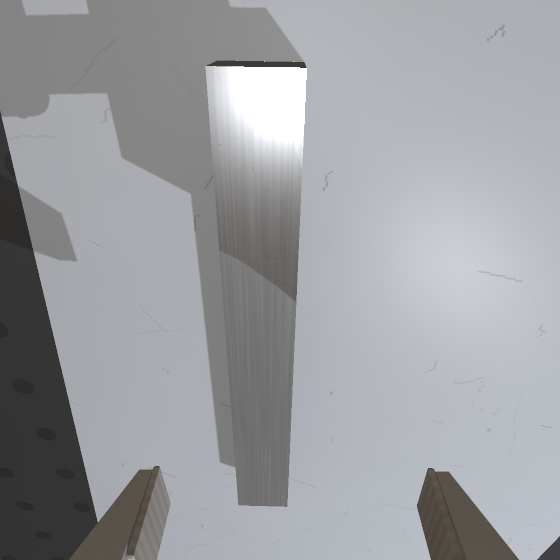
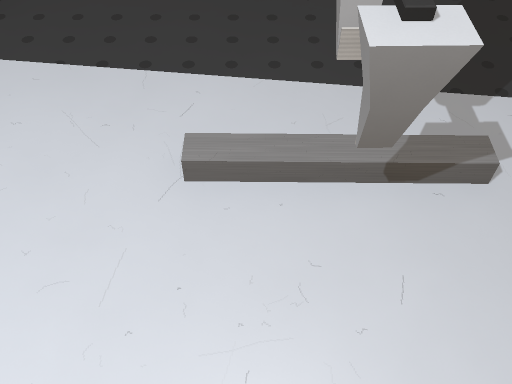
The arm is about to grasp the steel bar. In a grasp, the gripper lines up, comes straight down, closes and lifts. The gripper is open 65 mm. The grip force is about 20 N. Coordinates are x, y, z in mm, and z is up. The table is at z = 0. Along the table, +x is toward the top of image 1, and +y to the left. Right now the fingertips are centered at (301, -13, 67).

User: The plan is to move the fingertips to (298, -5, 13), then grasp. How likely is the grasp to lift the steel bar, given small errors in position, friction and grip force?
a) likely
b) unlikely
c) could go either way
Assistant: a
